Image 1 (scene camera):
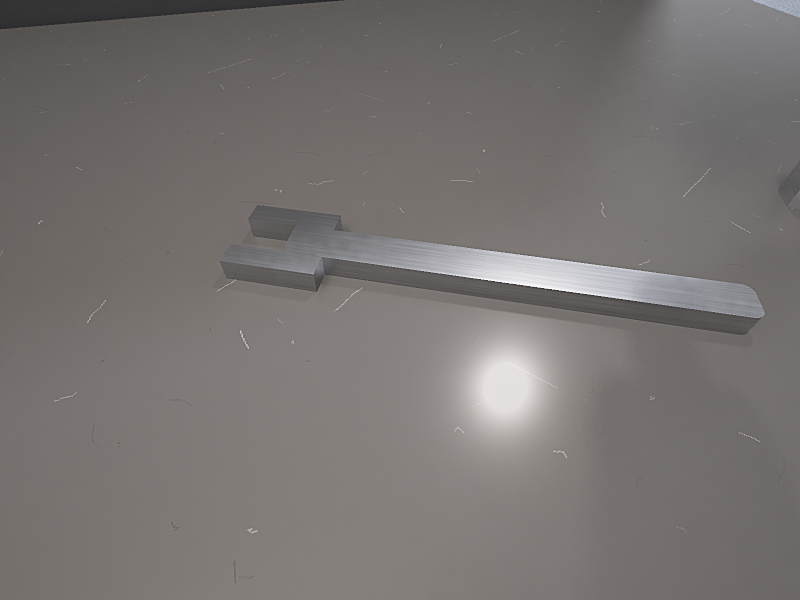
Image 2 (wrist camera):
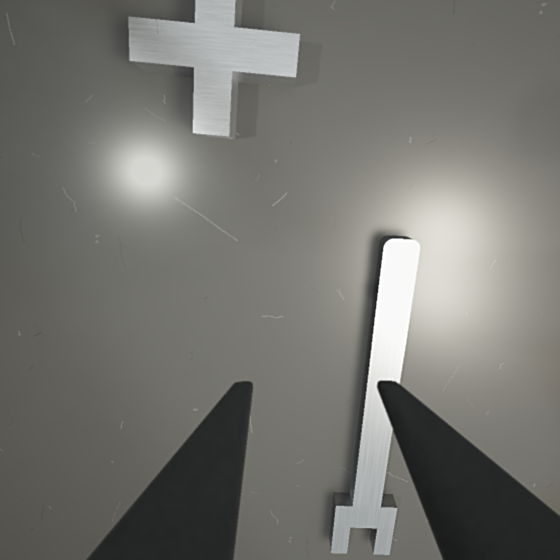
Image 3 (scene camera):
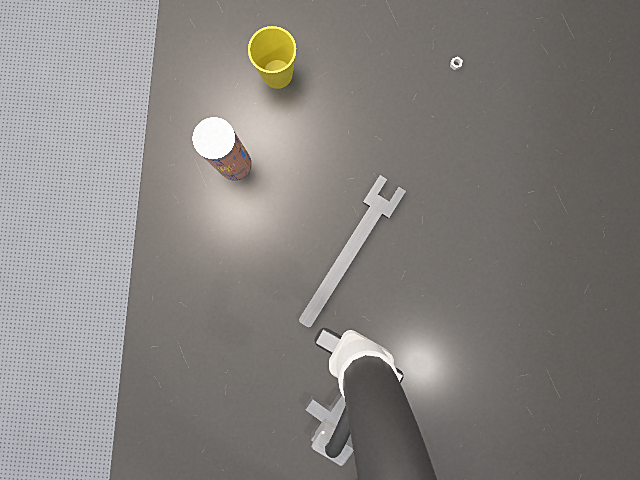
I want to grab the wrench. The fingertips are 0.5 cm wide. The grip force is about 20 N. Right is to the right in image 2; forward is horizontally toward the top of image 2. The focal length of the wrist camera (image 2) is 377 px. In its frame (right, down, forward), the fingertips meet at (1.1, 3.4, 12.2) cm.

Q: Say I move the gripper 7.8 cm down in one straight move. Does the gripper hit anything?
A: No

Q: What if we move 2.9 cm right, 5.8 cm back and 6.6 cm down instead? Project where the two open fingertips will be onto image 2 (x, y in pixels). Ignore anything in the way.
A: (318, 410) and (392, 409)

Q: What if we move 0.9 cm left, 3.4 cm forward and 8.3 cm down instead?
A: (246, 235) and (325, 234)

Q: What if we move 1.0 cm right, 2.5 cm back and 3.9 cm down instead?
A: (283, 386) and (374, 385)

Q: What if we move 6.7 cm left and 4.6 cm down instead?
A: (108, 326) and (199, 325)
